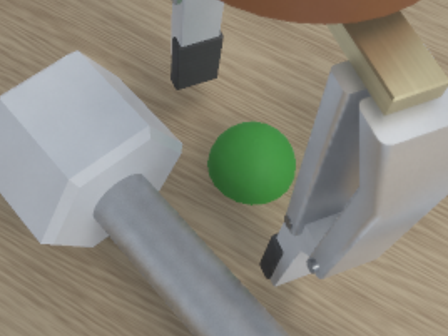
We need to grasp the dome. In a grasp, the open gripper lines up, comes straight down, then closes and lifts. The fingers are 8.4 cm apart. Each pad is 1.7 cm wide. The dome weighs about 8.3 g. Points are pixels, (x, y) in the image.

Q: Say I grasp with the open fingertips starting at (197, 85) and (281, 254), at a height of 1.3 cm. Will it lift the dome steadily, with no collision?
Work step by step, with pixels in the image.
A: Way in: clear.
The fingers overlap it by 0.6 cm from their tips.
They meet a corner or a slope.
That's too steep for friction to hold.
Answer: No
